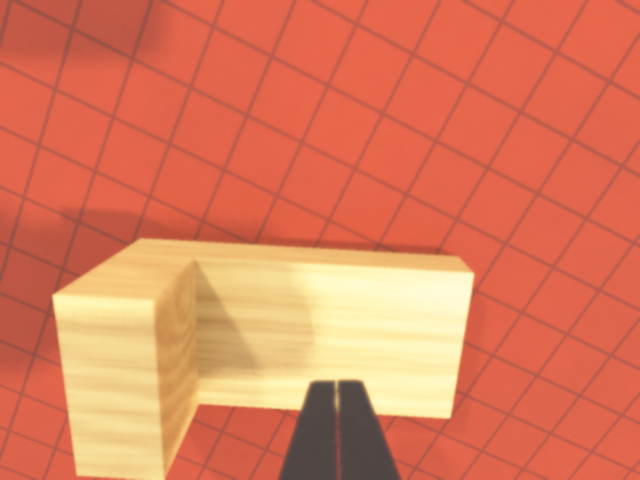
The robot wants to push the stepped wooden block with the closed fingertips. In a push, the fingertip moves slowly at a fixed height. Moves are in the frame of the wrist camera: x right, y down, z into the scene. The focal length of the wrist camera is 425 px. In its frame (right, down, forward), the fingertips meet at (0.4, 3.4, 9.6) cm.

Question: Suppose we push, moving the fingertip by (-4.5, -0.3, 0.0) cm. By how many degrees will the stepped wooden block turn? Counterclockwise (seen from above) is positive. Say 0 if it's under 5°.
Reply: 0
